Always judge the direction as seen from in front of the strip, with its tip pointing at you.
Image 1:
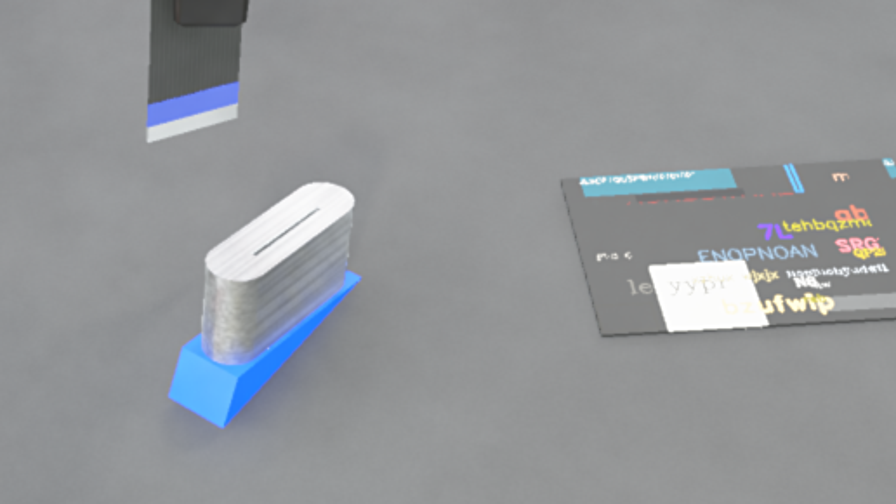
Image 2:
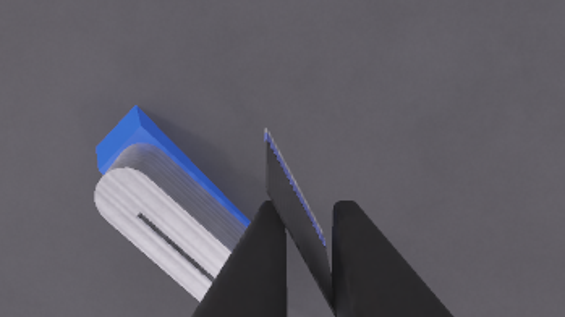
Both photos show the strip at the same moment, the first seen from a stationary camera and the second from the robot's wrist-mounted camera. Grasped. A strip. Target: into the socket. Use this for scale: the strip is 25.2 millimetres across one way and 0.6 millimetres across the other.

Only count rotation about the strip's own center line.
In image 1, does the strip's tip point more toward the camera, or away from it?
away
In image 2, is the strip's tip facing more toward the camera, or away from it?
away
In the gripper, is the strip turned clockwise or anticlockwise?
clockwise
